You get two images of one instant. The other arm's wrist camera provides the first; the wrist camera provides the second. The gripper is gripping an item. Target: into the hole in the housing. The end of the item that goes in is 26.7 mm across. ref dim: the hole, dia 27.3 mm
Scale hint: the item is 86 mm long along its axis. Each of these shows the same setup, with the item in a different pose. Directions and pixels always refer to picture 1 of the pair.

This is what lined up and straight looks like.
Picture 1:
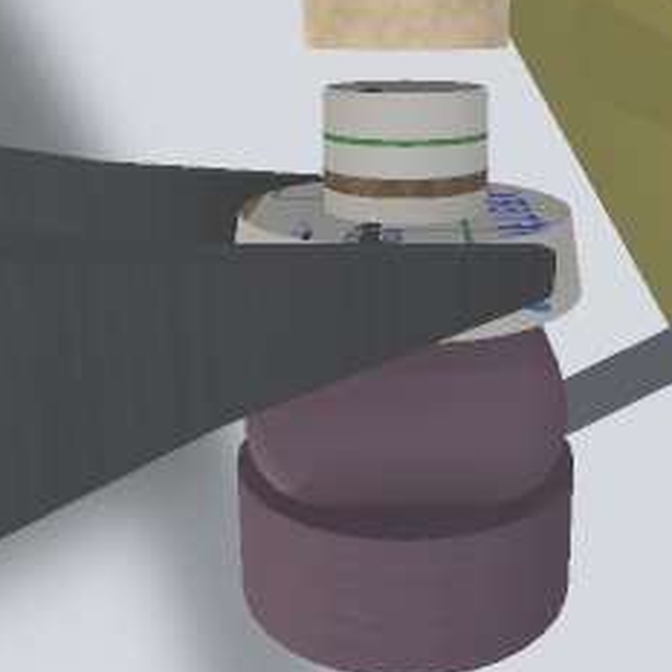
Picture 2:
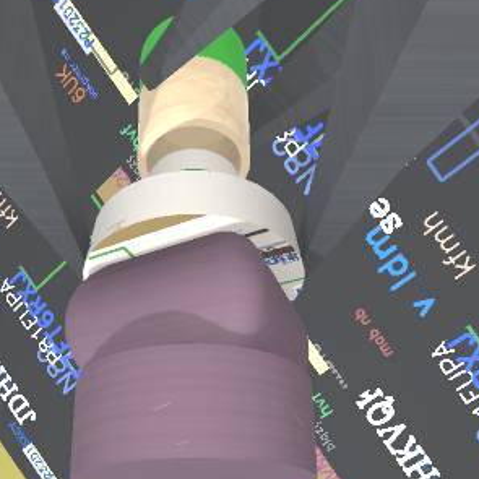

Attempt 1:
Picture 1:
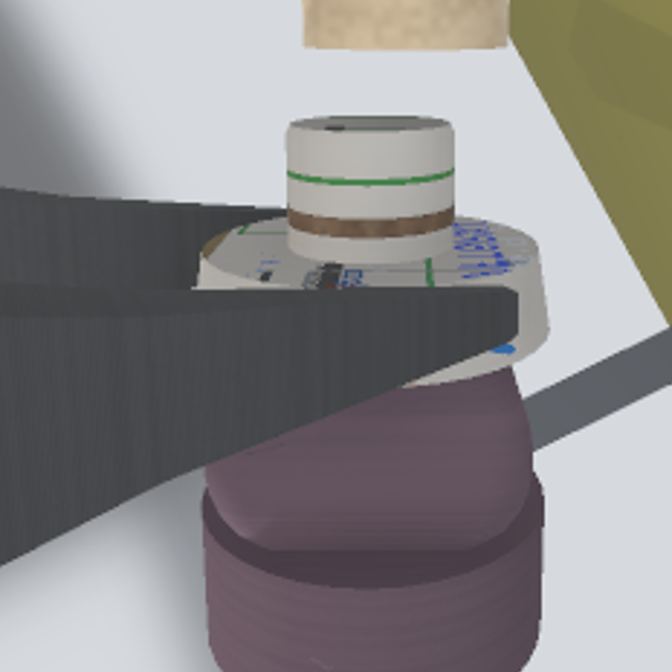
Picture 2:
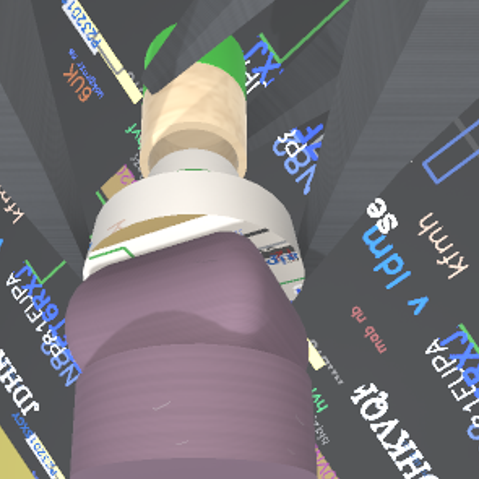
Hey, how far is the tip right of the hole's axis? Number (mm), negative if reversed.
-6
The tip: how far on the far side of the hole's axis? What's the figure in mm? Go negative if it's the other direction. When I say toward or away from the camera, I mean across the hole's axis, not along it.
-3
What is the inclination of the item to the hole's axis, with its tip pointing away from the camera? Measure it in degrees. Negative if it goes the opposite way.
1
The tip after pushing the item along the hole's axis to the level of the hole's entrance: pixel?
(369, 46)
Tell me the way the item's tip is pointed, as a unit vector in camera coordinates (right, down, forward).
[0.00, -0.98, -0.20]
